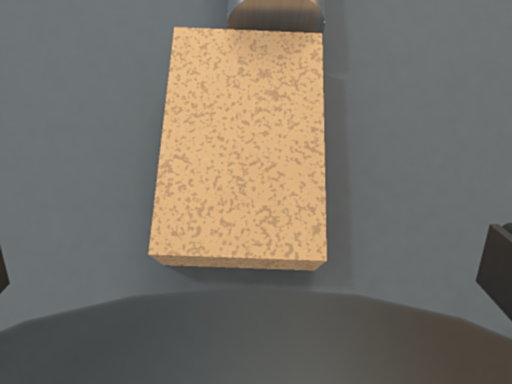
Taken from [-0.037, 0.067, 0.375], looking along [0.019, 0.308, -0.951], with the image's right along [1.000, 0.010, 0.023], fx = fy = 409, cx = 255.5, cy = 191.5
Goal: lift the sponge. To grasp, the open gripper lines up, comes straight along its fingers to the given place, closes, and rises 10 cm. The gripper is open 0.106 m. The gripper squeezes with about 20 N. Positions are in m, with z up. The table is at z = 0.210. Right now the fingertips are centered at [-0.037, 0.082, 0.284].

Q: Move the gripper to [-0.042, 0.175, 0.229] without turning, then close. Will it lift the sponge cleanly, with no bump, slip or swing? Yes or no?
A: Yes
